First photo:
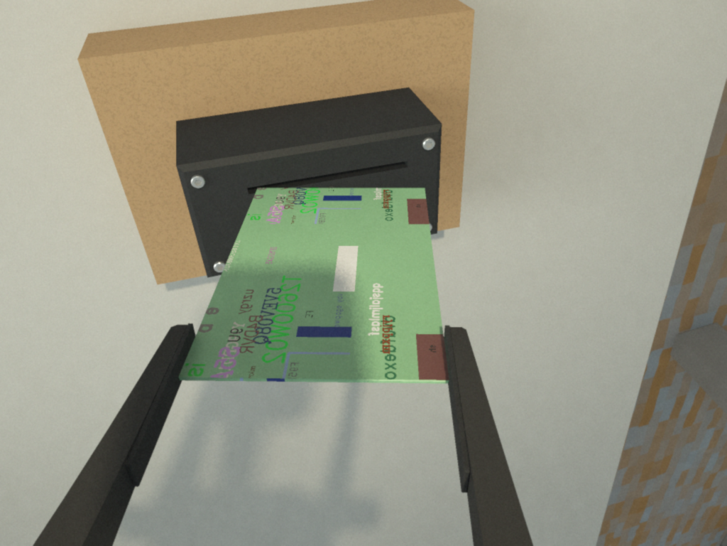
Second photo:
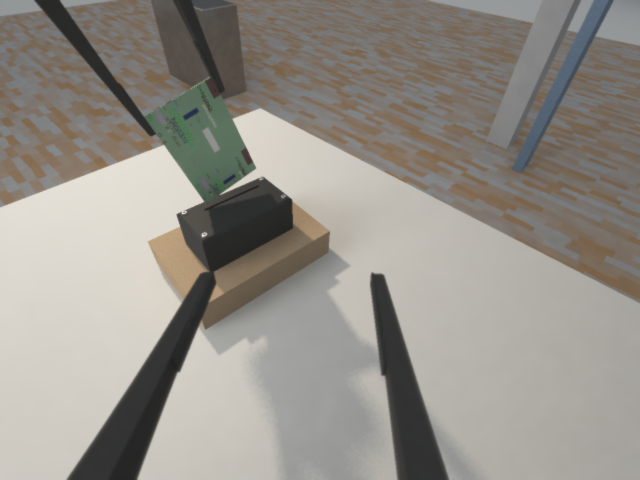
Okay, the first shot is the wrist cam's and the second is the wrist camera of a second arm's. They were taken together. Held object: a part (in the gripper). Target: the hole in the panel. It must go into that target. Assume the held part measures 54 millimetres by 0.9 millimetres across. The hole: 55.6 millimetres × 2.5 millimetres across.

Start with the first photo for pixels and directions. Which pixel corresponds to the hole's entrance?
(329, 177)
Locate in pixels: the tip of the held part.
(340, 189)
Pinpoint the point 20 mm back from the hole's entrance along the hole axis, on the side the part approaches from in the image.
(343, 207)
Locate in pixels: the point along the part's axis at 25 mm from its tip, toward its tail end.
(335, 227)
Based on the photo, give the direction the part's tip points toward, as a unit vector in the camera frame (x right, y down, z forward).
[0.03, -0.56, 0.82]
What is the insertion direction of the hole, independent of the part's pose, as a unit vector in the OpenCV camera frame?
[-0.25, -0.59, 0.76]
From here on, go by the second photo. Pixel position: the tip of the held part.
(231, 185)
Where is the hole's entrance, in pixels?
(233, 197)
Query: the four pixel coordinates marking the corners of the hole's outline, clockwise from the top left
(203, 209), (258, 185), (259, 186), (205, 210)
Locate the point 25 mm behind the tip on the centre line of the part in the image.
(218, 164)
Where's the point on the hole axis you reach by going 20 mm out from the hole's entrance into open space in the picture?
(229, 178)
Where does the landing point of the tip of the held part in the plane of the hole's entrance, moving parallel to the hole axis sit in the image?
(233, 196)
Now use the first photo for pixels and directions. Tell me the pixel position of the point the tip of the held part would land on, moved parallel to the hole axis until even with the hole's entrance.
(333, 173)
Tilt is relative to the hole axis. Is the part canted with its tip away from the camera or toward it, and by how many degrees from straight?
Tip away from the camera, 9.0°
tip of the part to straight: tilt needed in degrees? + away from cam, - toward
-9.0°
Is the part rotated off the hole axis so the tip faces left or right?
right
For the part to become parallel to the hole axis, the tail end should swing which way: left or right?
right
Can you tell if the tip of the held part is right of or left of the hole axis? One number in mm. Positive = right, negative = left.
1.7
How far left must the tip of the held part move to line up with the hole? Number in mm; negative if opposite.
1.7
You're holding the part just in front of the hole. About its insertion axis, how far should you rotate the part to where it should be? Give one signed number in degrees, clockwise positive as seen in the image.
-2.2°
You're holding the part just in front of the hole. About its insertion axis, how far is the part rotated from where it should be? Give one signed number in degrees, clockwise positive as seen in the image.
+2.2°
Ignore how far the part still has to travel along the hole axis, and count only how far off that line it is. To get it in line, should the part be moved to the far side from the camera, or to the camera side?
To the far side from the camera, 0.9 mm.
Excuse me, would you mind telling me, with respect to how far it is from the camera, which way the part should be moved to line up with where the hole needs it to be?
Farther from the camera
